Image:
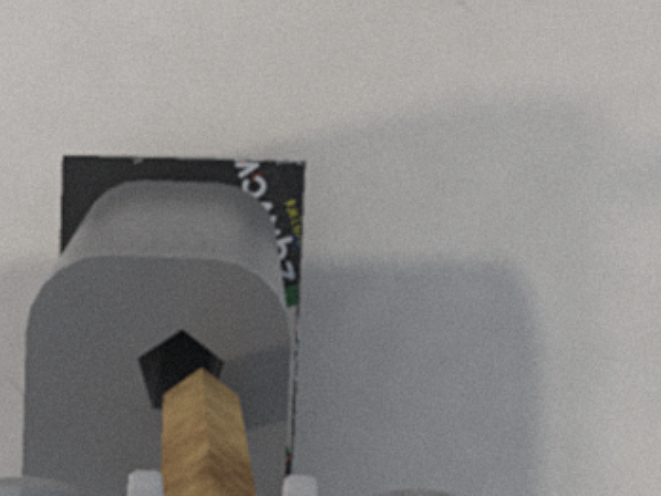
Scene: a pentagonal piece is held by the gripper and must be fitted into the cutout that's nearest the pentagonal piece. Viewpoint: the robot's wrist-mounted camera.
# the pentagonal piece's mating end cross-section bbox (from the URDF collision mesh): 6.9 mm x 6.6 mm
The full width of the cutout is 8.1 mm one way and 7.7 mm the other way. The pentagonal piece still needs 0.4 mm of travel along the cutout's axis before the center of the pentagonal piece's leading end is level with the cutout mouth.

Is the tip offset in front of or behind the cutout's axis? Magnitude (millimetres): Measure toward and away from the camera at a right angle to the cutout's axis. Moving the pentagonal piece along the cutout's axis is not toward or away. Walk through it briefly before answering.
Tip at (200, 407), cutout at (180, 373)
Gap along the axis ≈ 0.4 mm
Pushed straight in, it lands at (200, 405)
Its miss has a component of 28.7 px away from the viewer
Scale that way ≈ 10.49 px/mm
Offset = 28.7 / 10.49 = 2.7 mm
Final answer: 2.7 mm behind

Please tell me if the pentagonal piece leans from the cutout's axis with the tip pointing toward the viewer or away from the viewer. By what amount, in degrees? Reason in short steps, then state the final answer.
Tip at (200, 407)
10 mm back along its center line: (203, 447)
If it were straight, that would be at (196, 455)
The difference has a component of 8.4 px toward the viewer
At about 11.65 px/mm, that's 8.4 / 11.65 = 0.7 mm
Its rear end leans asin(0.7 / 10) = 4° that way, so its tip points away from the viewer
Final answer: 4° away

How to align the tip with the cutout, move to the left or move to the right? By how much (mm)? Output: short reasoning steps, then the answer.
Tip at (200, 407), cutout at (180, 373)
Gap along the axis ≈ 0.4 mm
Pushed straight in, it lands at (200, 405)
Its miss has a component of 23.8 px to the right
Scale that way ≈ 10.75 px/mm
Offset = 23.8 / 10.75 = 2.2 mm
Final answer: 2.2 mm left

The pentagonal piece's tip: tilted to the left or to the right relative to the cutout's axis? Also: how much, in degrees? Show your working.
Tip at (200, 407)
10 mm back along its center line: (203, 447)
If it were straight, that would be at (196, 455)
The difference has a component of 6.2 px to the right
At about 11.98 px/mm, that's 6.2 / 11.98 = 0.5 mm
Its rear end leans asin(0.5 / 10) = 3° that way, so its tip points to the left
Final answer: 3° left
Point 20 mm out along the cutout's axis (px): (166, 473)
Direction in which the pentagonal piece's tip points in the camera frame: [-0.05, 0.00, 1.00]
